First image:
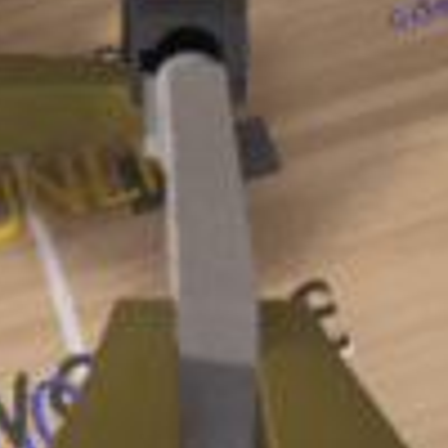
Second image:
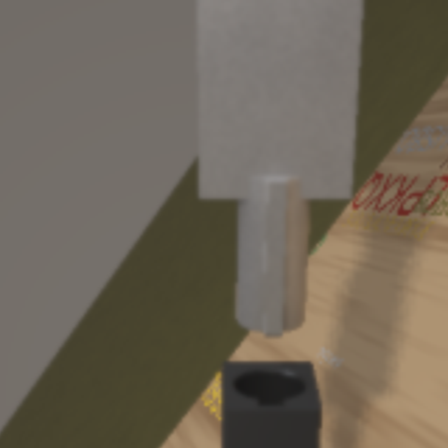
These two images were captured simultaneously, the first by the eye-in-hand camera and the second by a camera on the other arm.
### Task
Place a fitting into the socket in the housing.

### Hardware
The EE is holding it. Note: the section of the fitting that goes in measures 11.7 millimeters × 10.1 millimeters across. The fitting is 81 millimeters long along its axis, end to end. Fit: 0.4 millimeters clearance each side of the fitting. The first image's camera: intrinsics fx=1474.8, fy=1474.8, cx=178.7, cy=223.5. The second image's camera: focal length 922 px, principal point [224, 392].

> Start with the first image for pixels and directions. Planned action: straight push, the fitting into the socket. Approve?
Yes. It's lined up and straight, so push it straight in.
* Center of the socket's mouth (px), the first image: [188, 61]
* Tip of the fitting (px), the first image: [190, 85]
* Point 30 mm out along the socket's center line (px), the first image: [195, 139]
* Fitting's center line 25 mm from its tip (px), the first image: [196, 155]
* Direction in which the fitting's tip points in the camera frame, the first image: [-0.02, -0.44, 0.90]
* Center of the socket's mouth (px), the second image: [269, 384]
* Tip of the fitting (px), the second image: [271, 321]
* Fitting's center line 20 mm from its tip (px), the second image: [274, 186]
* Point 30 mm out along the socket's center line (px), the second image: [274, 188]
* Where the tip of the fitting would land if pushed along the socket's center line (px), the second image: [269, 384]
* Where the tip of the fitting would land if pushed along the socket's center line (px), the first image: [188, 61]
